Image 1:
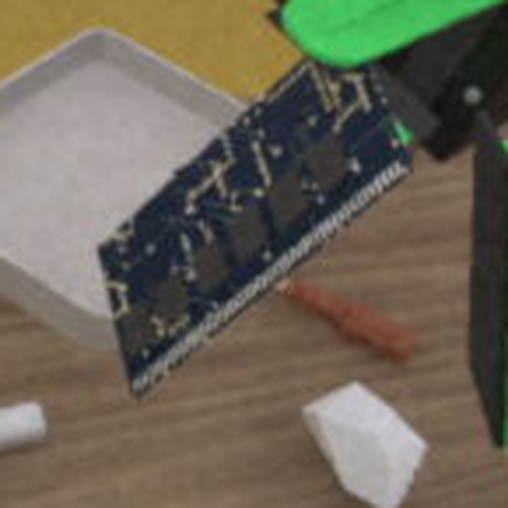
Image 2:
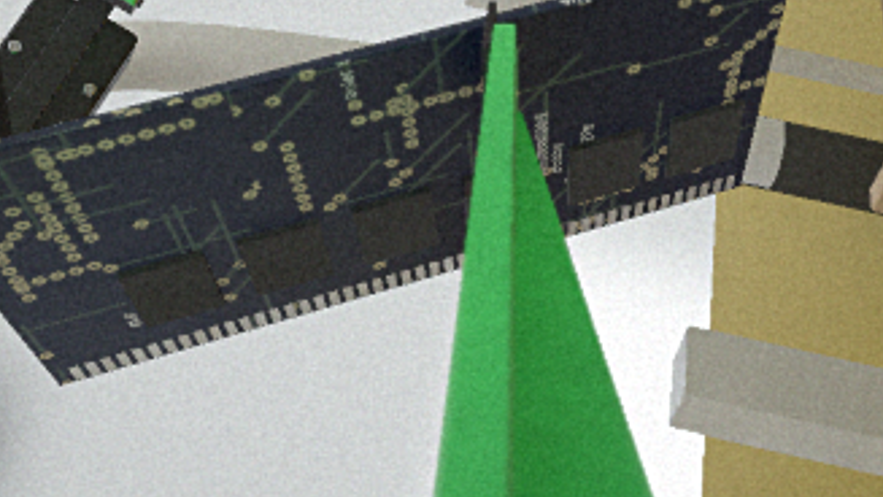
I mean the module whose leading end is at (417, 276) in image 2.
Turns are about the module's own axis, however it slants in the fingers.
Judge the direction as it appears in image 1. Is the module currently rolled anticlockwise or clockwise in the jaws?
Clockwise
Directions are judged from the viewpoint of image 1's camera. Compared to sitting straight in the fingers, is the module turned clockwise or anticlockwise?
Clockwise
